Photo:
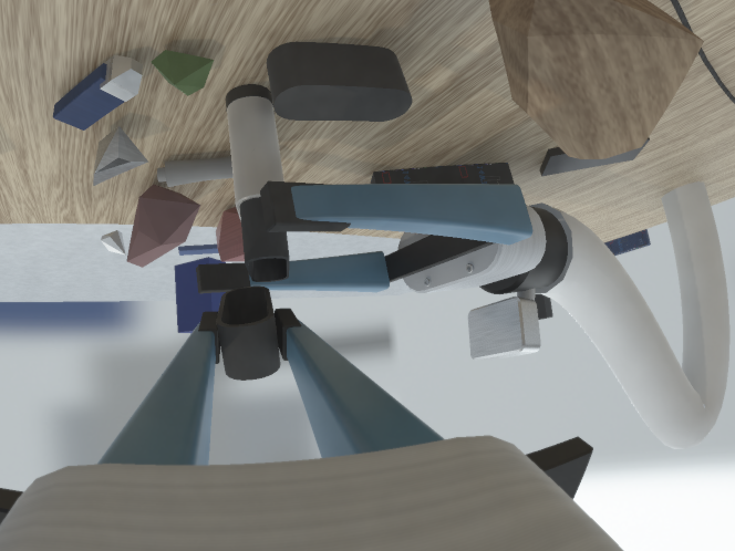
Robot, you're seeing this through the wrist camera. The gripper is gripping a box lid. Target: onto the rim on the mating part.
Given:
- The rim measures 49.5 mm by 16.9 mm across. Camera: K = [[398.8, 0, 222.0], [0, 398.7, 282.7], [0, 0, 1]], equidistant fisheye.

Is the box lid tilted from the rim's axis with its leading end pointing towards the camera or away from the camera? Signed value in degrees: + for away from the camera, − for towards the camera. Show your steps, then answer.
If it were straight, the box lid would be seen about 82° from end-on
It's seen about 107° from end-on
Its tail end leans 107 - 82 = 25° away from the camera, so its leading end points towards the camera
Answer: -25
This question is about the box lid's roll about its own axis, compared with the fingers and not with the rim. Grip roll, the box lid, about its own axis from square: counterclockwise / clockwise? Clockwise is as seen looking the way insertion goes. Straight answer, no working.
Counterclockwise
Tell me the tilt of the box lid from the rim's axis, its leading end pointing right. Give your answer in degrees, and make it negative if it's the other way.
-3
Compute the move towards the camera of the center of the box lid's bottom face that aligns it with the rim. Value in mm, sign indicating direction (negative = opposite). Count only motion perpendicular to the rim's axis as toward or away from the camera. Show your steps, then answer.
Leading end at (245, 303), rim at (269, 271)
Gap along the axis ≈ 11.7 mm
Pushed straight on, it lands at (242, 276)
Its miss has a component of 3.3 px away from the camera
Scale that way ≈ 0.49 px/mm
Offset = 3.3 / 0.49 = 6.7 mm
Answer: 6.7
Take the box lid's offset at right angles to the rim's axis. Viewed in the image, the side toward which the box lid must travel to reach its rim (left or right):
Right
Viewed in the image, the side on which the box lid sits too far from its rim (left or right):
Left
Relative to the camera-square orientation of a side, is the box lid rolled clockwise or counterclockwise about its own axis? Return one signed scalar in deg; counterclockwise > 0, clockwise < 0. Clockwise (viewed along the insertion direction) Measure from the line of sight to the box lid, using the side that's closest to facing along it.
3
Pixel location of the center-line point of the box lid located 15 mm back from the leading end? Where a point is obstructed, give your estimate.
(250, 335)
